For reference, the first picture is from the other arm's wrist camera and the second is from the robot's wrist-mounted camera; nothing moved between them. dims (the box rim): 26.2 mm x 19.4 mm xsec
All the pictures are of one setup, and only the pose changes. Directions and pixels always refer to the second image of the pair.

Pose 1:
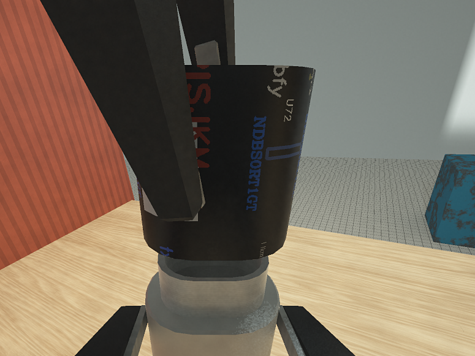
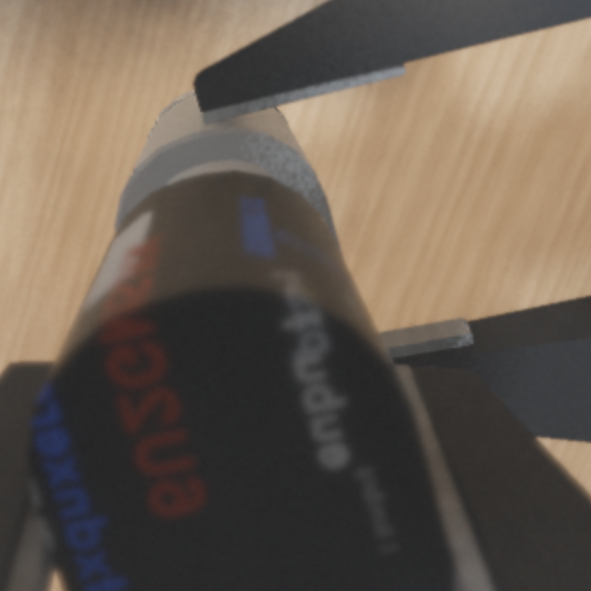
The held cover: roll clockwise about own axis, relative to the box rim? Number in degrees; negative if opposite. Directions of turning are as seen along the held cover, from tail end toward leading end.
0
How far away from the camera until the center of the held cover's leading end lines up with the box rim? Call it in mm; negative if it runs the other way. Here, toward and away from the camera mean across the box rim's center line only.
0
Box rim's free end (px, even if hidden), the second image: (233, 295)

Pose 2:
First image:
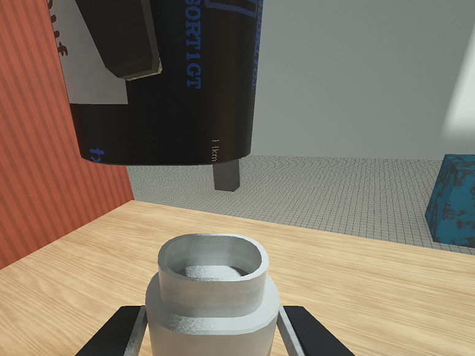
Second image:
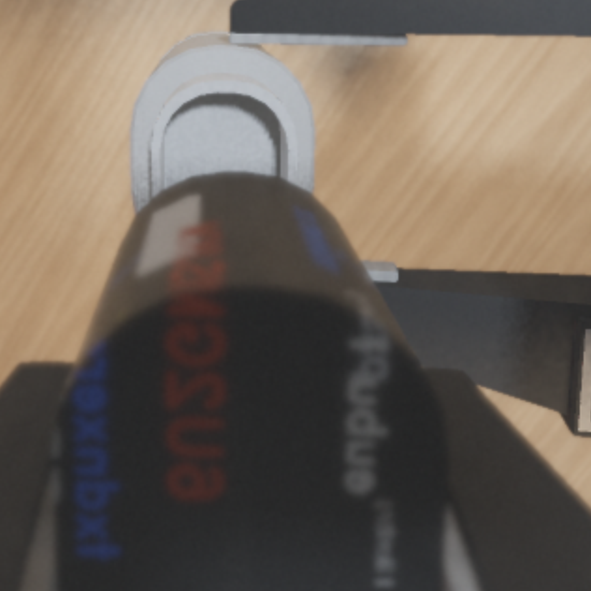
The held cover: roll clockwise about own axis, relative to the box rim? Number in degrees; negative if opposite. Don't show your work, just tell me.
0
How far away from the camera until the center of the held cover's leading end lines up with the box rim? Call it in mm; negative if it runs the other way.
-9
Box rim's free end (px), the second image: (224, 177)
